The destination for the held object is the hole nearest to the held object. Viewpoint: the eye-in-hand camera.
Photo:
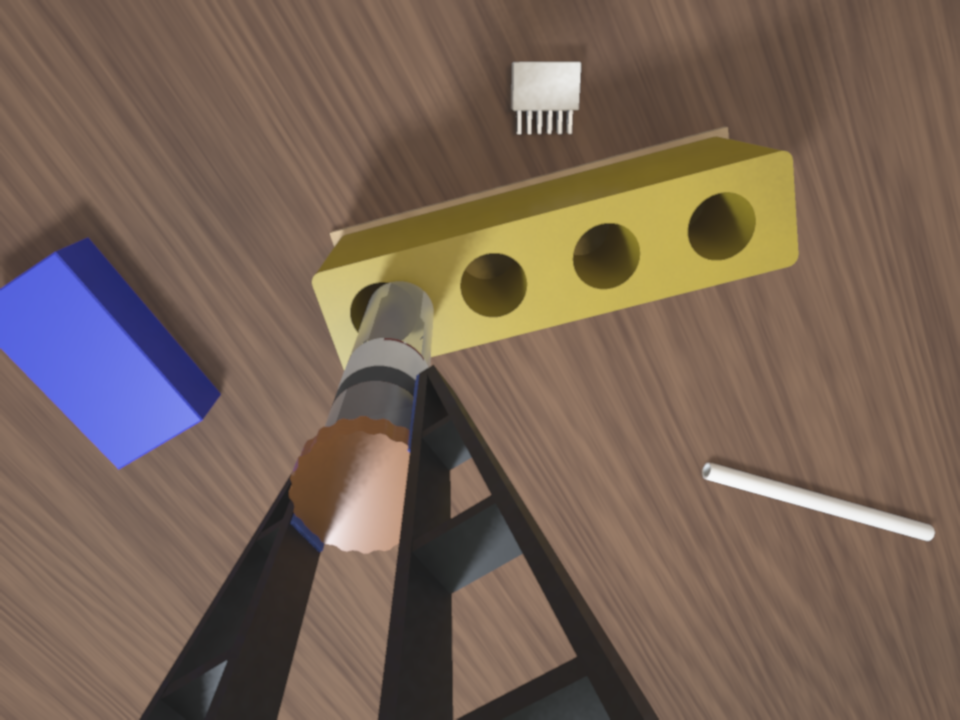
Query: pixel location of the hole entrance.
(383, 314)
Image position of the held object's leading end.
(401, 311)
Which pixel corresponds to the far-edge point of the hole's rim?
(376, 344)
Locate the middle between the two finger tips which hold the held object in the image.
(380, 418)
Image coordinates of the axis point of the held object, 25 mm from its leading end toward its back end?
(394, 342)
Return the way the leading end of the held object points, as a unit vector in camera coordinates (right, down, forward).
[-0.04, -0.39, 0.92]
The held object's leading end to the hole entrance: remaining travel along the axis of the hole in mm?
1.9 mm
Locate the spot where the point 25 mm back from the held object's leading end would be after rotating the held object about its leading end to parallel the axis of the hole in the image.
(394, 342)
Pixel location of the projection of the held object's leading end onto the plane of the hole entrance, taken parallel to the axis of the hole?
(401, 309)
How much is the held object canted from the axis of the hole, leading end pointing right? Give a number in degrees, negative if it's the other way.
0
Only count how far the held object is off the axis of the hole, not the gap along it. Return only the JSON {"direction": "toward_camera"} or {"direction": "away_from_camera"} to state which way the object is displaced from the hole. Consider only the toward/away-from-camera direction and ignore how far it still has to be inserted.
{"direction": "toward_camera"}
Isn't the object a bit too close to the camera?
Yes
